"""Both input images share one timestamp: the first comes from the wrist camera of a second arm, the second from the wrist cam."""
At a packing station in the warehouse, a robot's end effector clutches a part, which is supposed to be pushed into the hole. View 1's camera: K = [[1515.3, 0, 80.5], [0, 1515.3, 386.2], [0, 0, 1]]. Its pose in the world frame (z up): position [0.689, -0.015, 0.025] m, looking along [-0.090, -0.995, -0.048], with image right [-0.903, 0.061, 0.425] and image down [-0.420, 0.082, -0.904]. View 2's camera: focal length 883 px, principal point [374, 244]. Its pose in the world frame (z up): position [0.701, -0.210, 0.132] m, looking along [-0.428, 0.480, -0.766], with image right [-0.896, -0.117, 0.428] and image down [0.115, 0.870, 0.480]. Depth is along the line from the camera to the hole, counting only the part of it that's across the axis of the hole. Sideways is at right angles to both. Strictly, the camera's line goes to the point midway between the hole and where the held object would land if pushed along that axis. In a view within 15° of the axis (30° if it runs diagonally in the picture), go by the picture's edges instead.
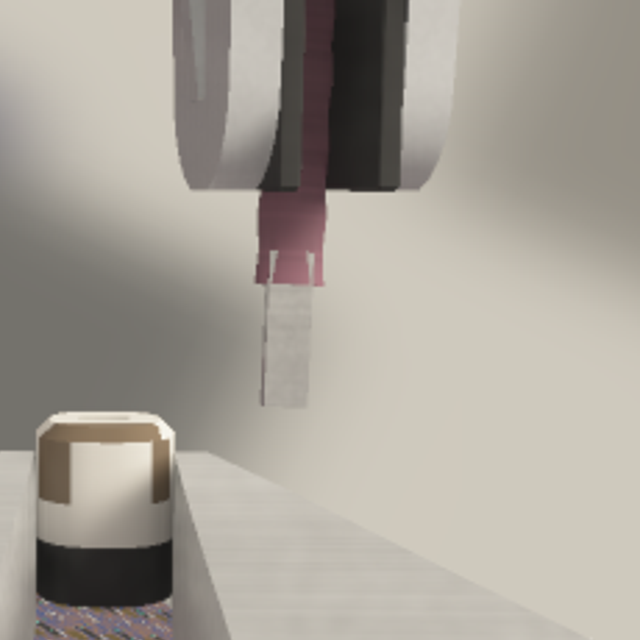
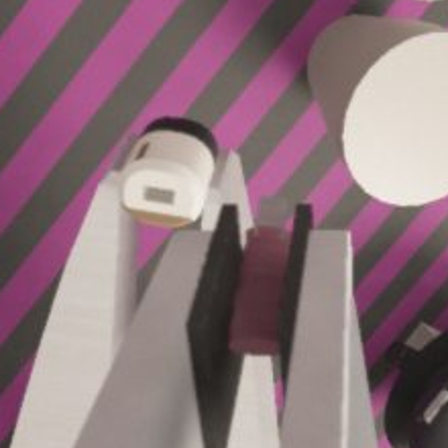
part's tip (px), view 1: [283, 406]
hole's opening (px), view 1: [104, 418]
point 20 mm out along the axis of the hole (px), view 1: [105, 196]
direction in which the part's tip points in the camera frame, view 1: [-0.04, 1.00, 0.00]
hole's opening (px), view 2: [158, 195]
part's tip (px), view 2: [273, 202]
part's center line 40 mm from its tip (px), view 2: [257, 347]
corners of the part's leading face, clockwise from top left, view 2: [259, 194], [287, 197], [286, 210], [258, 207]
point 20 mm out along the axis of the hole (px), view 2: [125, 272]
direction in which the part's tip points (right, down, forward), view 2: [-0.06, -0.42, 0.91]
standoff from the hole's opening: 0.8 mm
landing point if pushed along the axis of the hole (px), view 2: [273, 200]
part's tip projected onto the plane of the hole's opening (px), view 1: [283, 415]

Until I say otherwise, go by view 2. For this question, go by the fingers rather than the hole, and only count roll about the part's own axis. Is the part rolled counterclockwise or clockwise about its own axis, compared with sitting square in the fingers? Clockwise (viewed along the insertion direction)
clockwise

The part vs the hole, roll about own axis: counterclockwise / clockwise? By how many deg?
counterclockwise, 3°

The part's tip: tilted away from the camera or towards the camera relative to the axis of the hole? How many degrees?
away, 8°

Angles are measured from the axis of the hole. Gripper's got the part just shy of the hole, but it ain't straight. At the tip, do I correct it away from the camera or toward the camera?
Toward

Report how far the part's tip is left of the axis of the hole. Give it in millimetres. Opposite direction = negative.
-16.0

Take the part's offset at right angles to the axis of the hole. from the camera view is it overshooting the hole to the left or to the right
to the right

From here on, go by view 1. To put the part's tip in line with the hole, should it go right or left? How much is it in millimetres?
left, 16.4 mm

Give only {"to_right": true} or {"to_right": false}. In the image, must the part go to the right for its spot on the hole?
{"to_right": false}
